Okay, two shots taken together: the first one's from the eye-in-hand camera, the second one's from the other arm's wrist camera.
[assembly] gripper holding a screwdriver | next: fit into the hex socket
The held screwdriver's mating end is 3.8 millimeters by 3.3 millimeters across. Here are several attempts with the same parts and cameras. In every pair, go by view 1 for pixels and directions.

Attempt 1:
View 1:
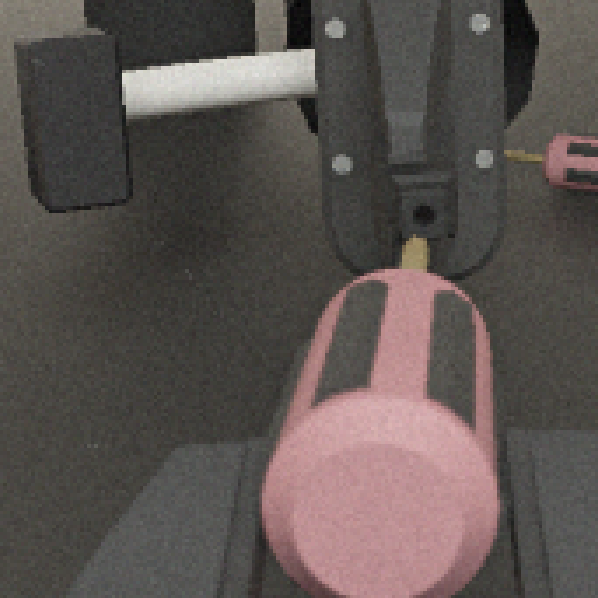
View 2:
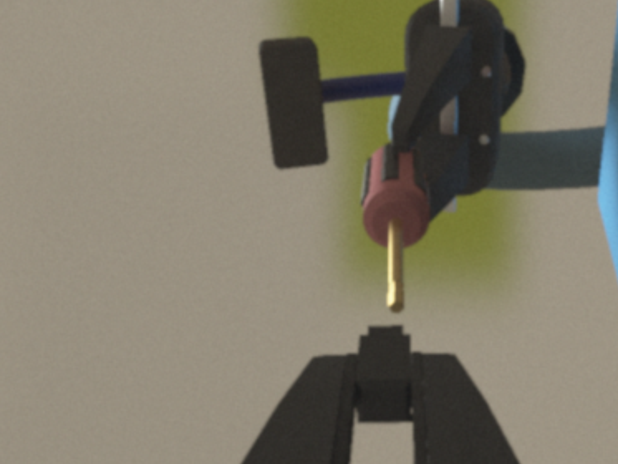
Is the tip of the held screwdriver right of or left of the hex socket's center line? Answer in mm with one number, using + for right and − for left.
-1

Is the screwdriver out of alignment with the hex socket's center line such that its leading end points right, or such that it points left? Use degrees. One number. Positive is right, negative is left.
2

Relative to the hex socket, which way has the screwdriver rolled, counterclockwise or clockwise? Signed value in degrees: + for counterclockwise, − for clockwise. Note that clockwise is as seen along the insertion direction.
12

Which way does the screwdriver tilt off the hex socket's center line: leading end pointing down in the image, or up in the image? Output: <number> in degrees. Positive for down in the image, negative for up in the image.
0

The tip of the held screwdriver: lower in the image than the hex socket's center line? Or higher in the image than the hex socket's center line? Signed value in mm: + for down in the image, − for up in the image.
2

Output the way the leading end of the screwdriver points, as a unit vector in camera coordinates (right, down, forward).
[0.03, -0.20, 0.98]

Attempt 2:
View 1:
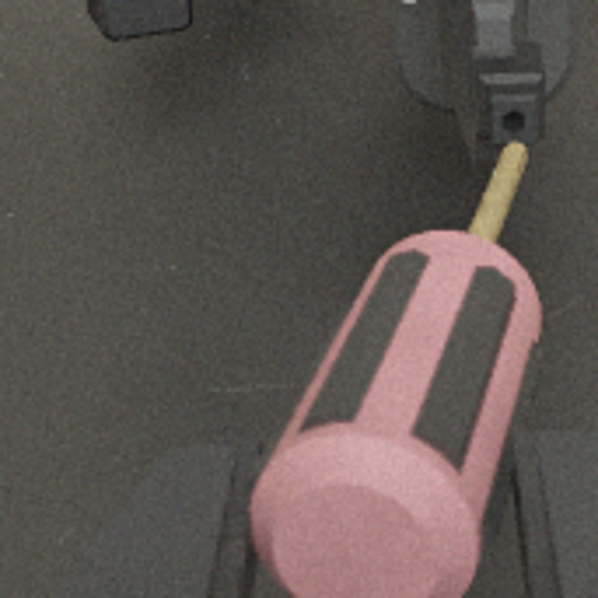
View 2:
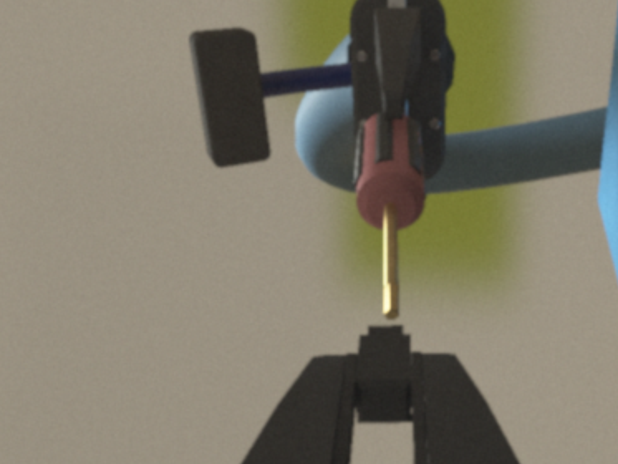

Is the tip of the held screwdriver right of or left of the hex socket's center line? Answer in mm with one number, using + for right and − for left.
0

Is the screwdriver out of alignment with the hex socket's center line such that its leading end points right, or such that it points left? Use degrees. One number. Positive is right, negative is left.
10

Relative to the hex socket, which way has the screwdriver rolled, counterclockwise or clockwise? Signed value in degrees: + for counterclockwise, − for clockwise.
12

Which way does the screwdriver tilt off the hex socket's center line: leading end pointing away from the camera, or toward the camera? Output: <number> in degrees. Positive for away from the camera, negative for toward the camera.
2

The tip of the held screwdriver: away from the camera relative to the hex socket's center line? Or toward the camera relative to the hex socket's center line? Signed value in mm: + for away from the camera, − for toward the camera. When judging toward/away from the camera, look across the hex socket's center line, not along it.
1

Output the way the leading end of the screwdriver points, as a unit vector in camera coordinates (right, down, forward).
[0.20, -0.38, 0.90]
